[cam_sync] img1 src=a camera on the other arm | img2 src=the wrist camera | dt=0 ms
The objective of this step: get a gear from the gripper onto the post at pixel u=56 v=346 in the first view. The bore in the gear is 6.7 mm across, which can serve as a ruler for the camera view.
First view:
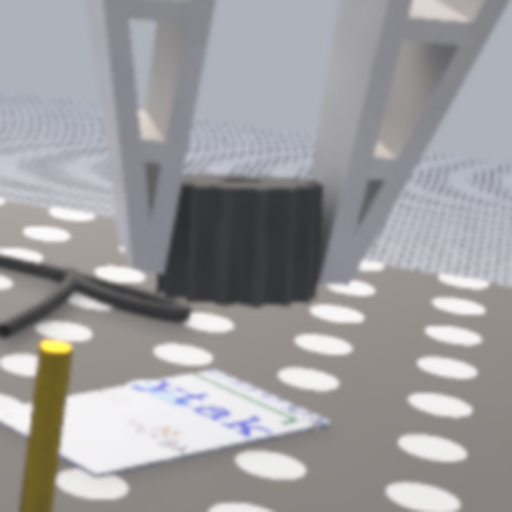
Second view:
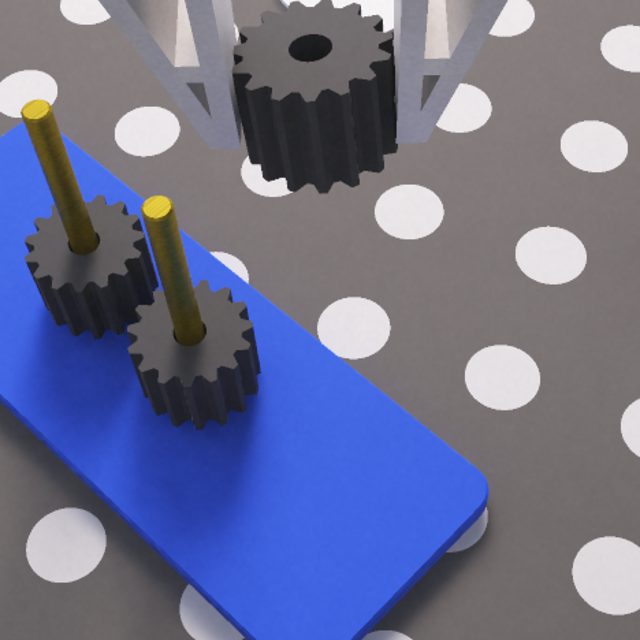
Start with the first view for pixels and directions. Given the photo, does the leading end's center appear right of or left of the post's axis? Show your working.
Leading end at (235, 294), post at (56, 346)
Gap along the axis ≈ 8.9 mm
Pushed straight on, it lands at (226, 347)
Its miss has a component of 168.9 px right
Scale that way ≈ 6.44 px/mm
Offset = 168.9 / 6.44 = 26.2 mm
=> right

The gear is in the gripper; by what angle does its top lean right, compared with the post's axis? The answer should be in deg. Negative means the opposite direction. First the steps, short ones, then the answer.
Leading end at (235, 294)
10 mm back along its center line: (238, 231)
If it were straight, that would be at (244, 233)
The difference has a component of 6.3 px left
At about 6.55 px/mm, that's 6.3 / 6.55 = 1.0 mm
Its top leans asin(1.0 / 10) = 6° that way, so its leading end points right
=> -6

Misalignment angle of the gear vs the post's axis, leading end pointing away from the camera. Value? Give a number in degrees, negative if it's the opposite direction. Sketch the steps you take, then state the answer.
If it were straight, the gear would be seen about 74° from end-on
It's seen about 81° from end-on
Its top leans 81 - 74 = 7° away from the camera, so its leading end points toward the camera
=> -7

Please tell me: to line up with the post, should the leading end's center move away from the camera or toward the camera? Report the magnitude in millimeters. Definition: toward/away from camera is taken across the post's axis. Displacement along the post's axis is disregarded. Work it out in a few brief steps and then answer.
The first view: leading end at (235, 294), post at (56, 346)
The second view: leading end at (323, 140), post at (156, 206)
Let g be the gap along the axis, d the offset away from the first view's camera, and s the offset to the right in the first view
s ≈ 26.2 mm
In the first view it looks 11.7 mm out along the axis: 0.95 g + 0.32 d - 0.02 s = 11.7
In the second view it looks 28.6 mm across the axis (right is positive): 0.47 d + 0.88 s = 28.6
Solving: g = 8.9 mm, d = 11.8 mm
=> toward, 11.8 mm
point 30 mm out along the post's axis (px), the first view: (79, 158)
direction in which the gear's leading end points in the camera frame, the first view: [-0.01, 0.98, 0.18]
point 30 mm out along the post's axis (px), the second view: (122, 77)
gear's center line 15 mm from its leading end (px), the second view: (312, 64)
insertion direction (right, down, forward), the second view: [0.03, 0.49, 0.87]
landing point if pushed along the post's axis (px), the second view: (325, 176)
